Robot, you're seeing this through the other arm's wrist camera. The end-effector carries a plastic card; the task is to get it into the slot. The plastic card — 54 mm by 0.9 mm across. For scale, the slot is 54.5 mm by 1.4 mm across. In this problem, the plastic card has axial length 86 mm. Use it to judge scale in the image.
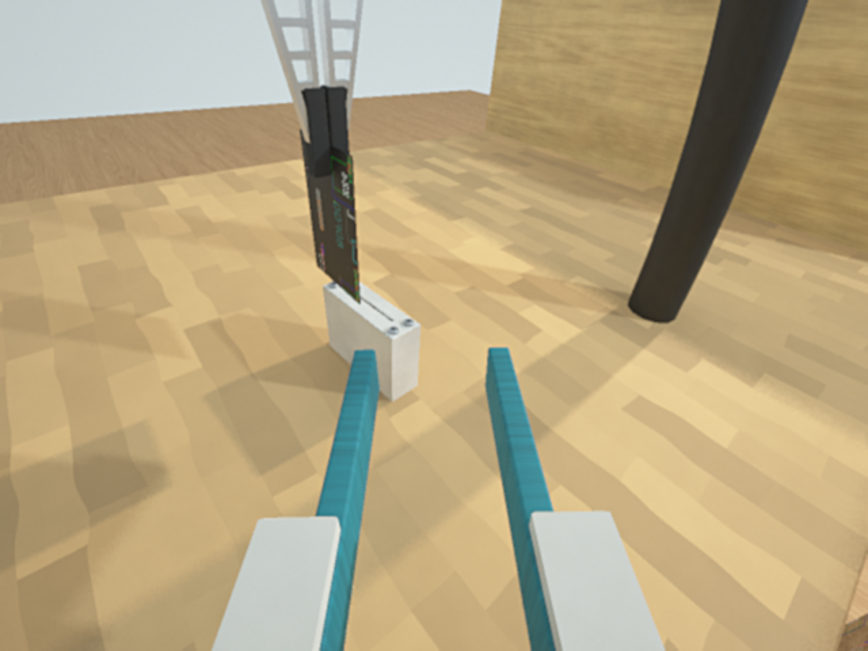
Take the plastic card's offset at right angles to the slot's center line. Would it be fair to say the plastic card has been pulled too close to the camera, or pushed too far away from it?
pulled
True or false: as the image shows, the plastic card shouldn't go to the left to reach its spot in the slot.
True
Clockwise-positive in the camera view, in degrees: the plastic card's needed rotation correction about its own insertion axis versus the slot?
-4°
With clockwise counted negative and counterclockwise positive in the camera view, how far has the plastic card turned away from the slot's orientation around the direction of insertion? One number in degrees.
-4°
